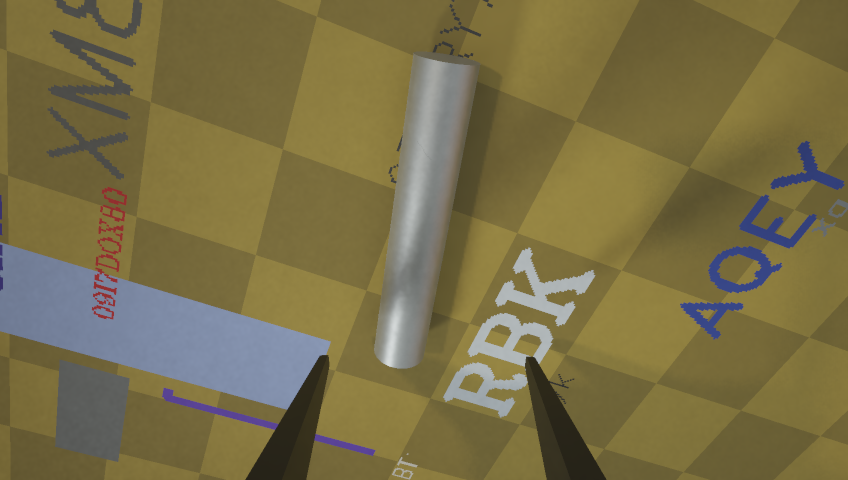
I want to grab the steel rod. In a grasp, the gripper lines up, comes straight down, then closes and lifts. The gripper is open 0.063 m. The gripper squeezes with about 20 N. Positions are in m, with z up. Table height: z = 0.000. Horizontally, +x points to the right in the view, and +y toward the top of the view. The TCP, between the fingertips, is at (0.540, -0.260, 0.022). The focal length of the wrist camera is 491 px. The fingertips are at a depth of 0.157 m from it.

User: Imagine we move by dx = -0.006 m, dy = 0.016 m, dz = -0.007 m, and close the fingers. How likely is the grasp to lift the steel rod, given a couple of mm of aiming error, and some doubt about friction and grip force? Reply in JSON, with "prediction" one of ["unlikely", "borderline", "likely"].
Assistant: {"prediction": "unlikely"}

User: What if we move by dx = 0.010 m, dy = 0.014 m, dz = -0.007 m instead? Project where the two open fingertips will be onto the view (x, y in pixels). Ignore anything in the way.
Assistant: (360, 310) and (556, 311)

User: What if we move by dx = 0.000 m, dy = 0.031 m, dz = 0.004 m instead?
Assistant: (316, 284) and (538, 285)

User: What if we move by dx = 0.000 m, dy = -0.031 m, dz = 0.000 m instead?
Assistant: (336, 429) and (517, 430)
